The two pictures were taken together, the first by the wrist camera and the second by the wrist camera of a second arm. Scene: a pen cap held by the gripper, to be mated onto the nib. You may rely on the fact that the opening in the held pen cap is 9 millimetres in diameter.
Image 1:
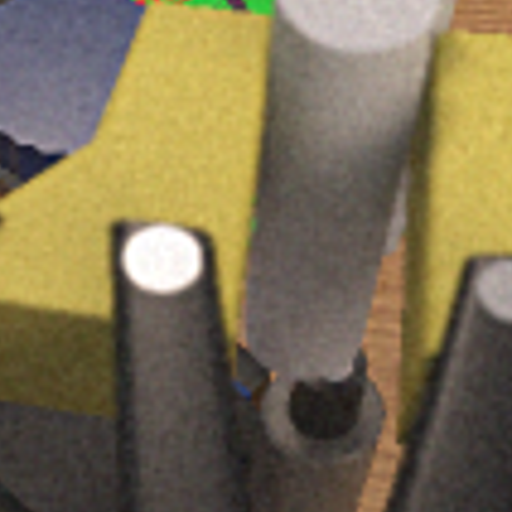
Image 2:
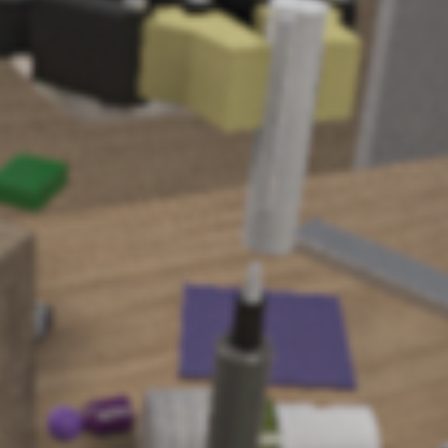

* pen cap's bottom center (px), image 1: (303, 328)
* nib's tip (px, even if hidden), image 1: (340, 331)
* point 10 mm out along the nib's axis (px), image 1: (350, 286)
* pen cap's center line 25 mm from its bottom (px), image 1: (324, 202)
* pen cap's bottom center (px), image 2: (267, 243)
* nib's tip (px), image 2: (255, 265)
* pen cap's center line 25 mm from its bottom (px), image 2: (281, 139)
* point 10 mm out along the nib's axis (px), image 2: (261, 225)
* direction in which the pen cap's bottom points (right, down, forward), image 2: [-0.11, 0.90, 0.42]
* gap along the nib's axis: 0.40 cm
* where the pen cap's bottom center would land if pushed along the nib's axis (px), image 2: (265, 258)
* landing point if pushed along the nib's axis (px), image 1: (300, 345)

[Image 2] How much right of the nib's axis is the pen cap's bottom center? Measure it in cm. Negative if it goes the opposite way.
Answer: 0.19

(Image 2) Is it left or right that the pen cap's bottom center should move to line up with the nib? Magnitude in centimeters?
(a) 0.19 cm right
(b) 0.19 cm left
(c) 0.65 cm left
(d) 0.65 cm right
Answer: b

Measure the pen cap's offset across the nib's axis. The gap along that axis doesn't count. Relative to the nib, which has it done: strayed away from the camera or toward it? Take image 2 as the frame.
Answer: away
